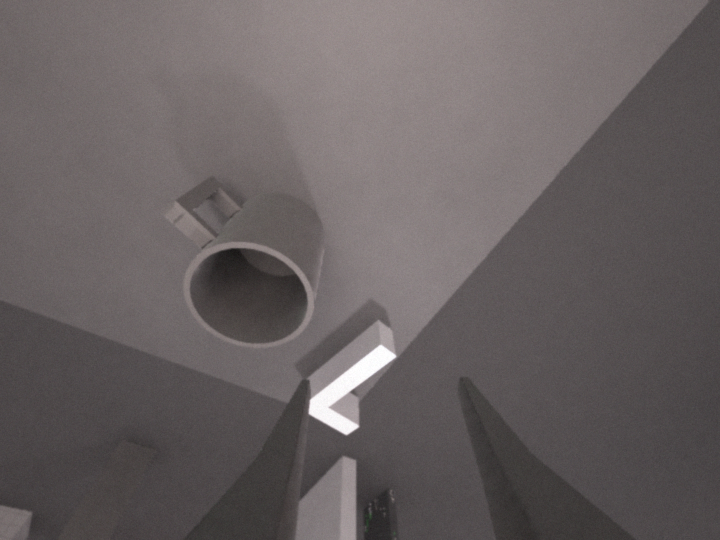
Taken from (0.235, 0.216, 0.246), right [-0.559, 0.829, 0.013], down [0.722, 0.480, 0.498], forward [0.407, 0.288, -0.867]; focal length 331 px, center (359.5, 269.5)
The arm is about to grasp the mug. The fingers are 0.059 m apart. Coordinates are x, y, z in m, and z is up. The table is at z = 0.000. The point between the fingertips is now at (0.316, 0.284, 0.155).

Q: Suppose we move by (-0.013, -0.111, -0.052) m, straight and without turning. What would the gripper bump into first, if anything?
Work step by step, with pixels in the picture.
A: Path of the gripper's tip: (384, 385) to (181, 169)
Height above the table: 0.155 m to 0.102 m
Nothing is in the way.
Answer: Nothing
